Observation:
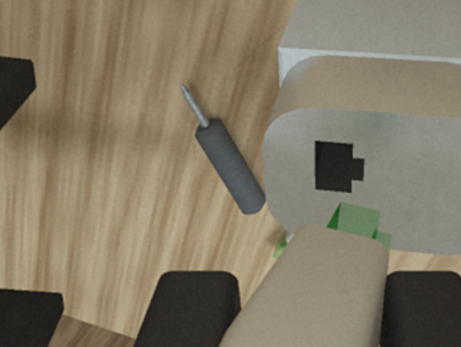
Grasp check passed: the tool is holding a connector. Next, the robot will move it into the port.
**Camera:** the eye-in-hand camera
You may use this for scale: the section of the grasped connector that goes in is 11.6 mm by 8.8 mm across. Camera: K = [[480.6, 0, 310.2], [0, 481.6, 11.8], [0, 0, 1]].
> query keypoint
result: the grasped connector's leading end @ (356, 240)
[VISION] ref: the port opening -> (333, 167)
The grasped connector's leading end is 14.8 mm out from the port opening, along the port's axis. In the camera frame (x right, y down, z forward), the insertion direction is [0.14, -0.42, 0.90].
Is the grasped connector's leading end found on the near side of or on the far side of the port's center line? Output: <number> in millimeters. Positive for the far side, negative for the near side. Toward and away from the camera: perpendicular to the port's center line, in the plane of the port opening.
1
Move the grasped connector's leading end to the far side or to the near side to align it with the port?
near side
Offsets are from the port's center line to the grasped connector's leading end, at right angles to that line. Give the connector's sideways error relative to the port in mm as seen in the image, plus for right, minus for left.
+5 mm
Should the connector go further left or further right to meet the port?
left
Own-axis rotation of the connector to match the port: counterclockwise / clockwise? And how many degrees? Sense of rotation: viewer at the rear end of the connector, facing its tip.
2° counterclockwise
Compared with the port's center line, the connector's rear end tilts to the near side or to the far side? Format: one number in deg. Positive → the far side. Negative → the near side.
-25
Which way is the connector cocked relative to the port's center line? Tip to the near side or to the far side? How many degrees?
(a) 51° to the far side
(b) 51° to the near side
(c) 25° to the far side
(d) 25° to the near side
c
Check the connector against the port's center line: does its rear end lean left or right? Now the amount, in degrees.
10° left
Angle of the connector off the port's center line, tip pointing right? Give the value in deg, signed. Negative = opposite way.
10
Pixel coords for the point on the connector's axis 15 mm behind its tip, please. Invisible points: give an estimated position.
(336, 291)
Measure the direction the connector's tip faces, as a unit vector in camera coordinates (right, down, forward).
[0.27, 0.01, 0.96]
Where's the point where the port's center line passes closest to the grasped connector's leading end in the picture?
(325, 231)
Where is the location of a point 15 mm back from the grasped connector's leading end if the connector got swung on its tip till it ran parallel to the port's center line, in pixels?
(351, 335)
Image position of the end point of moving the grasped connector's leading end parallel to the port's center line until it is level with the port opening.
(360, 174)
